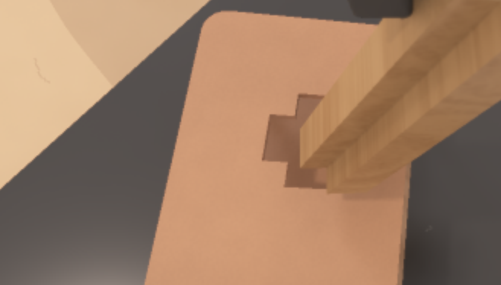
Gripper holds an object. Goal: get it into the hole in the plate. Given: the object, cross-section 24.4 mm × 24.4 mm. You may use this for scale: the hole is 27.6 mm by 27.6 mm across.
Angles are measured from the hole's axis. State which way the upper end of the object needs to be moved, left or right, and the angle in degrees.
Left, 15 degrees

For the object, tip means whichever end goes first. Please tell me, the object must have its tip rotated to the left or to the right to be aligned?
To the right.

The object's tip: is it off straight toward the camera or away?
Away, by 5°.

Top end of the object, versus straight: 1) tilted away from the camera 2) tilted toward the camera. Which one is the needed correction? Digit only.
1

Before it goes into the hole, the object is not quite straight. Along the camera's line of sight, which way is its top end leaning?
Toward the camera

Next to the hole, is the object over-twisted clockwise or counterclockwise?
counterclockwise

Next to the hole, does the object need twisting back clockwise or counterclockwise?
clockwise

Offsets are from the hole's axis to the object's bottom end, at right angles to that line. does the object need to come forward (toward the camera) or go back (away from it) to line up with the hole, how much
back, 6.4 mm

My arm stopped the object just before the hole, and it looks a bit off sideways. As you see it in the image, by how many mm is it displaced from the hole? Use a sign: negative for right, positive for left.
-7.4 mm

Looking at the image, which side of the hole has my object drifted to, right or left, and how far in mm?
Right, 7.4 mm

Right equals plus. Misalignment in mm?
7.4 mm
